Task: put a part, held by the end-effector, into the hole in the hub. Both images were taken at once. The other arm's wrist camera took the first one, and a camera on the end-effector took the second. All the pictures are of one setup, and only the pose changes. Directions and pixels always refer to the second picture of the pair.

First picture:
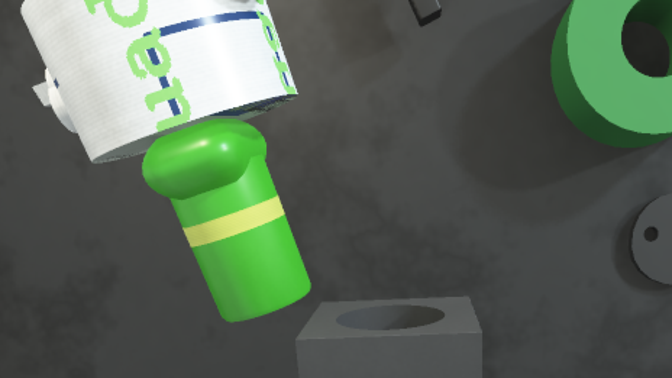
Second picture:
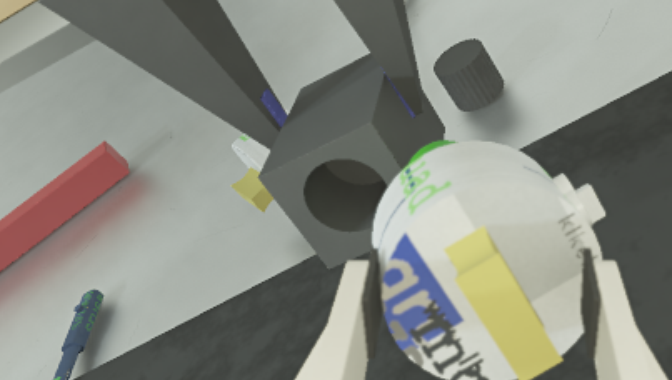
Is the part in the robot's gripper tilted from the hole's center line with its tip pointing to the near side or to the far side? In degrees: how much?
far side, 12°
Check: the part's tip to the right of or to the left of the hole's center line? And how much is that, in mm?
right, 22.1 mm
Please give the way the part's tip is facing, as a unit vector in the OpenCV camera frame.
[-0.20, -0.38, 0.90]

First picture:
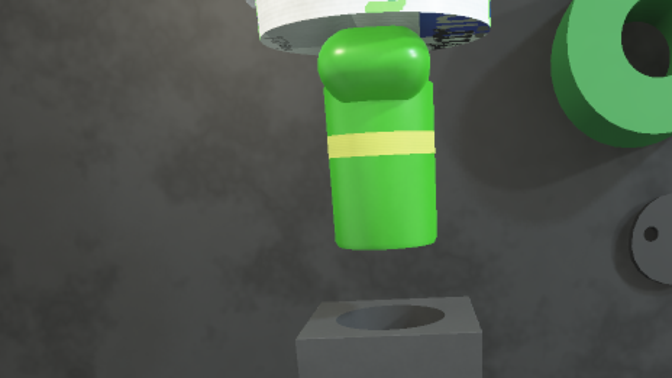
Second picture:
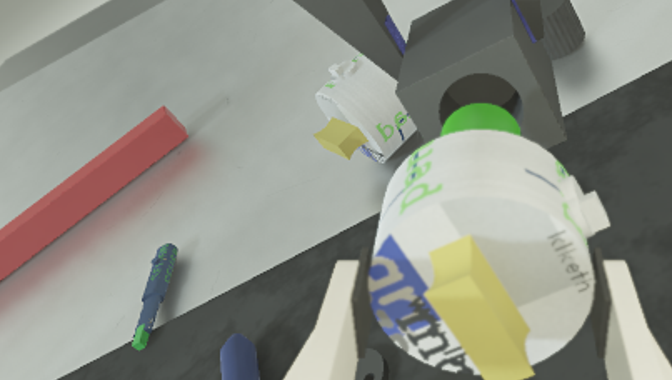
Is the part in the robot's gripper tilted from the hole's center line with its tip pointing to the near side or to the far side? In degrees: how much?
0°
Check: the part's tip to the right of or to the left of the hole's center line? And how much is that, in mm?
0.0 mm
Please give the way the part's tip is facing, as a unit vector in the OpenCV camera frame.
[0.00, -0.54, 0.84]

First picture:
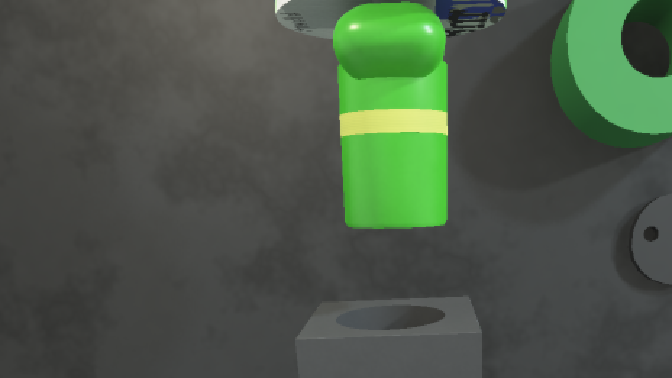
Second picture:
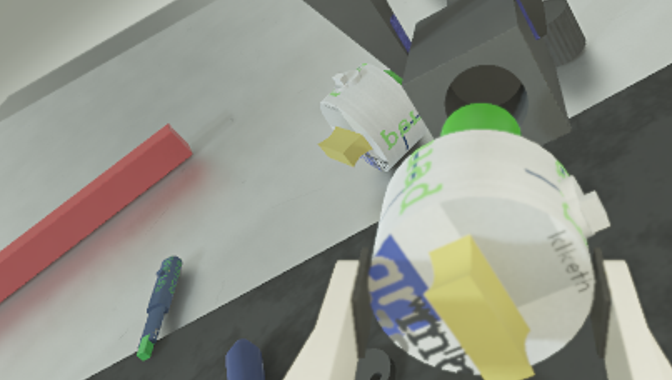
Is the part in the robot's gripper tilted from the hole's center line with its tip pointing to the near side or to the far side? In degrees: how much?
near side, 2°
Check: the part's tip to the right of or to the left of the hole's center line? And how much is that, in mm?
left, 1.4 mm
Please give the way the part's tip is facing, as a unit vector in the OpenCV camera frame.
[0.00, -0.54, 0.84]

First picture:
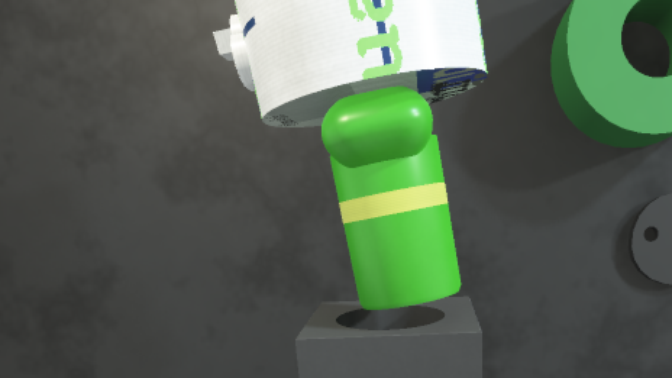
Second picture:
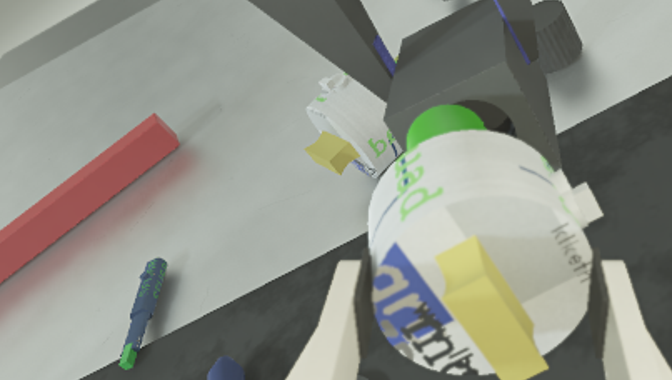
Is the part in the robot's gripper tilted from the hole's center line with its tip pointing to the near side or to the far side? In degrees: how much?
far side, 1°
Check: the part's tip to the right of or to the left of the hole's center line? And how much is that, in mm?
left, 6.1 mm
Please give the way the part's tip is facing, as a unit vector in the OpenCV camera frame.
[-0.15, -0.54, 0.83]
